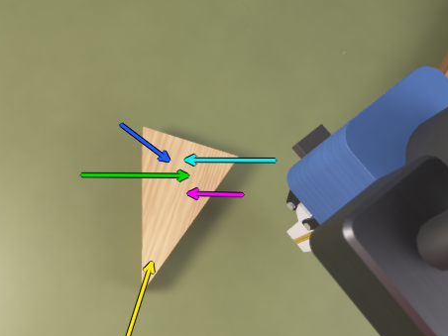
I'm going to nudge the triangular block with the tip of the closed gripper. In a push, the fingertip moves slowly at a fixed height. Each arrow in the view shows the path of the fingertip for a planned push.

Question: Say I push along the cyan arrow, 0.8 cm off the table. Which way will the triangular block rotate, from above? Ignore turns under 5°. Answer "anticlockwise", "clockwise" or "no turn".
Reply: anticlockwise
